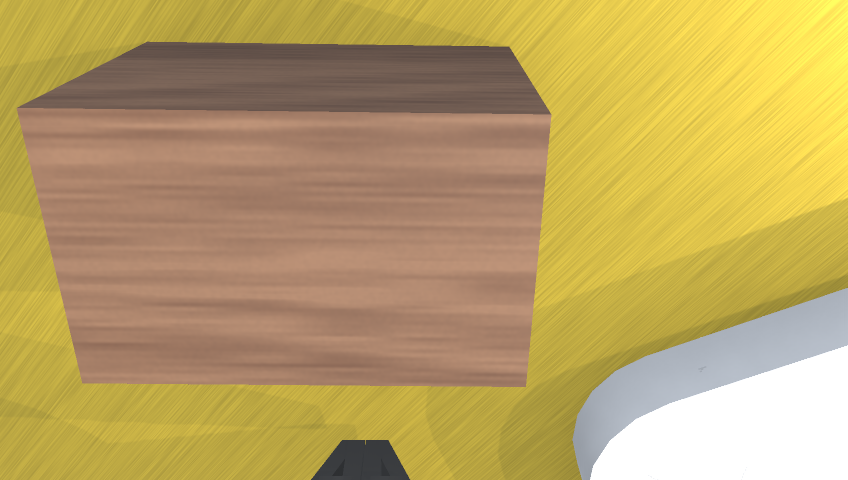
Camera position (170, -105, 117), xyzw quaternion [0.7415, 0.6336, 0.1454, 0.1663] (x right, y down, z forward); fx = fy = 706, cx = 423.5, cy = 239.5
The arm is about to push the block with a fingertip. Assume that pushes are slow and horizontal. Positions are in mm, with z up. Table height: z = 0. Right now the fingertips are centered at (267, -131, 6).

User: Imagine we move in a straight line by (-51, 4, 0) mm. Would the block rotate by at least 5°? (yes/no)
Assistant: no
